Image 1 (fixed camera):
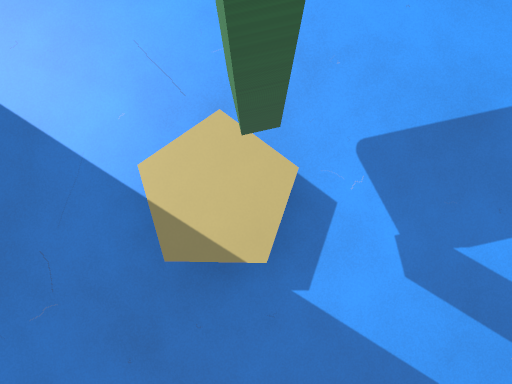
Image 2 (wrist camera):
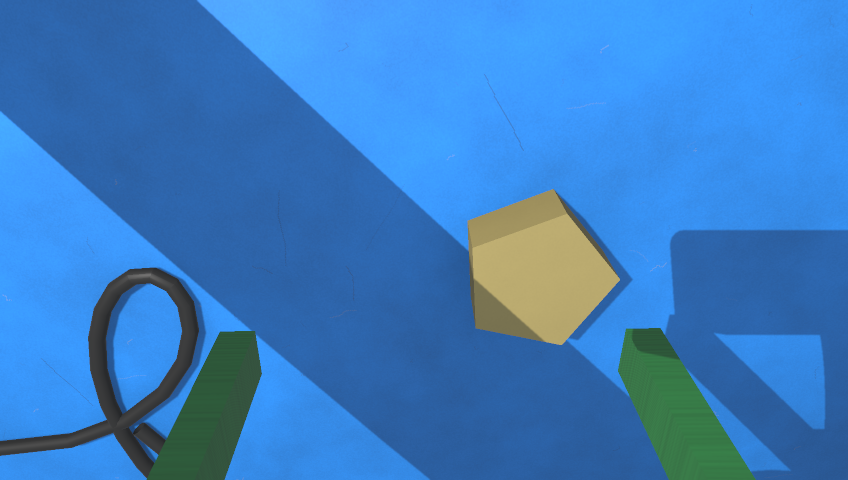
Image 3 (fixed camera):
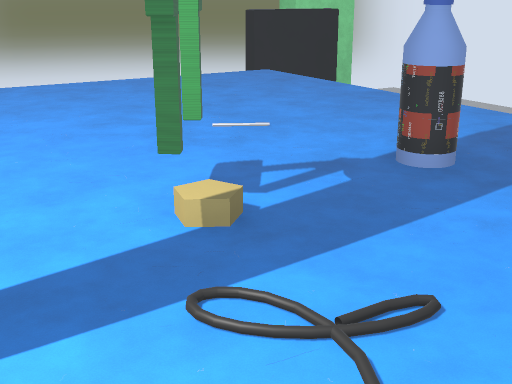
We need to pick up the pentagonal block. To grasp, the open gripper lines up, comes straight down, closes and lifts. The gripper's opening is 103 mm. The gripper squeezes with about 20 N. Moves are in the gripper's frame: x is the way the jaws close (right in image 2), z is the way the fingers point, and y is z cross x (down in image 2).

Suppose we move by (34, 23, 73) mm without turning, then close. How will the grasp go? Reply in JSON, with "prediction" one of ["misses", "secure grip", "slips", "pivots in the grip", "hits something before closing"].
{"prediction": "secure grip"}

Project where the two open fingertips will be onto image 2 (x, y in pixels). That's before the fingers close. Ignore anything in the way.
(390, 284) and (639, 282)

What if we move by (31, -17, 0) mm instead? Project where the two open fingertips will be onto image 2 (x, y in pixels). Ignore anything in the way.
(366, 298) and (744, 296)

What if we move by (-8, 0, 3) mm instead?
(235, 342) and (591, 339)

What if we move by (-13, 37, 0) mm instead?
(232, 446) and (561, 443)
